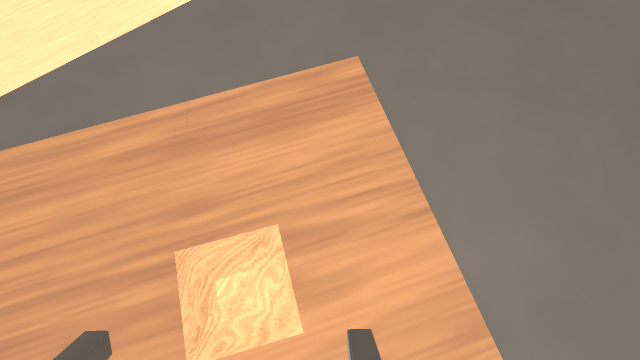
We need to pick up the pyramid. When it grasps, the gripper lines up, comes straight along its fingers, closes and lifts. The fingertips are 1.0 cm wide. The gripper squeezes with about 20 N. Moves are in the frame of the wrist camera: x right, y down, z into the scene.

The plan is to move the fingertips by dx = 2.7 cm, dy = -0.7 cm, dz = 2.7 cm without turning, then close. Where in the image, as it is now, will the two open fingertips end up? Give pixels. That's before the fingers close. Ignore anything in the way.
[209, 297] and [402, 296]

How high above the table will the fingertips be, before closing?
0.7 cm

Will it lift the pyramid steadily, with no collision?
No

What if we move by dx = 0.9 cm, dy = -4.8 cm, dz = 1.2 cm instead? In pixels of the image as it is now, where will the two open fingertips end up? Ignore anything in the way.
[151, 206] and [366, 205]

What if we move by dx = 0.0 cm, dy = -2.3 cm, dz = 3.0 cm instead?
[151, 259] and [341, 257]

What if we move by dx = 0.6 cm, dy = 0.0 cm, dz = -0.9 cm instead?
[110, 355] and [366, 354]

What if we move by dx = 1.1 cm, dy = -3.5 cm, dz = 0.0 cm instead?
[140, 245] and [377, 244]

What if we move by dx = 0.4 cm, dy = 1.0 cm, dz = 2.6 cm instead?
[156, 335] and [350, 334]
